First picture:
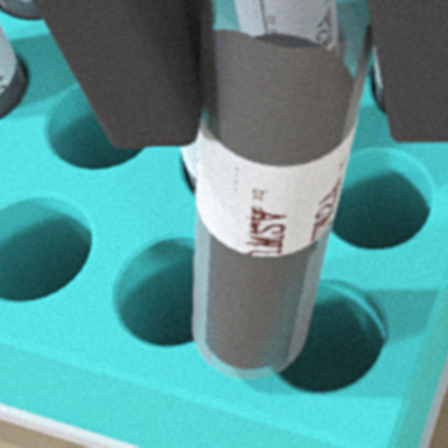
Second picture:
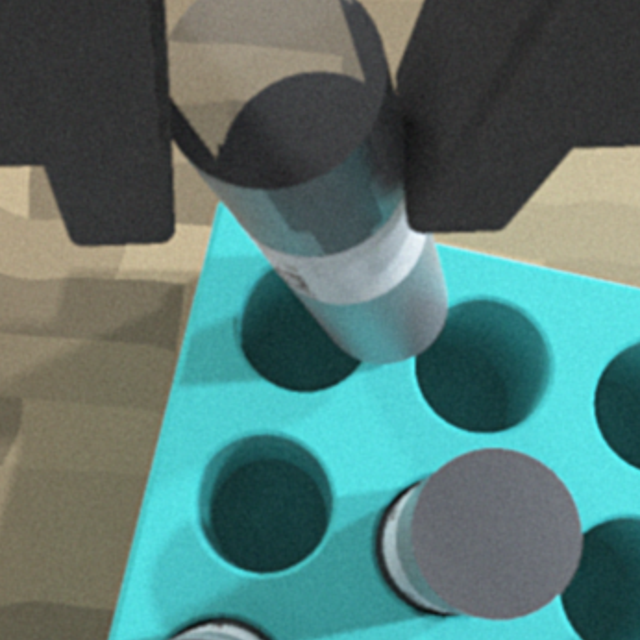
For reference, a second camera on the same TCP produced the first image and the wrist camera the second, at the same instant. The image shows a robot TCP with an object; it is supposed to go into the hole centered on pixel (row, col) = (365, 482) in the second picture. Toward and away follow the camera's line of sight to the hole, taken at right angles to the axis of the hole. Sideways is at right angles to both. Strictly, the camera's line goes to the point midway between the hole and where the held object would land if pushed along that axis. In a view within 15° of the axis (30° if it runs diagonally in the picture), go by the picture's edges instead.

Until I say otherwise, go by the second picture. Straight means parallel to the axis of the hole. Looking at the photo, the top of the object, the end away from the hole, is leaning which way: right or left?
left

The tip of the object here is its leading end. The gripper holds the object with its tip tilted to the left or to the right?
The tip is tilted to the right.

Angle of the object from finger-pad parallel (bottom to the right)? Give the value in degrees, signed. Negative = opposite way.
13

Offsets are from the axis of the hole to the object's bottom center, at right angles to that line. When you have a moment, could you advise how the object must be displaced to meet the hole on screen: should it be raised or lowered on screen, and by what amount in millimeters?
Lowered, 11.3 mm

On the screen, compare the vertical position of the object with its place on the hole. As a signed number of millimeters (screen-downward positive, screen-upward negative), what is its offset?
-11.3 mm

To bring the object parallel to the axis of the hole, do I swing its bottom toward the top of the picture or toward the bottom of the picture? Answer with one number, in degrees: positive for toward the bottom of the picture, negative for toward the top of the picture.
1
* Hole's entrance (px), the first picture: [176, 288]
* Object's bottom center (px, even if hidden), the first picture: [250, 326]
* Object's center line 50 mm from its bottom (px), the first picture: [263, 225]
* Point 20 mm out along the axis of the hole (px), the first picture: [161, 250]
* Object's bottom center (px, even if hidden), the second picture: [384, 302]
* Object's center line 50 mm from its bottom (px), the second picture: [354, 243]
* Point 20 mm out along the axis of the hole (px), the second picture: [497, 348]
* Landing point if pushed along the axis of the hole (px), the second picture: [382, 310]
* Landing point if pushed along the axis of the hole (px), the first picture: [254, 340]
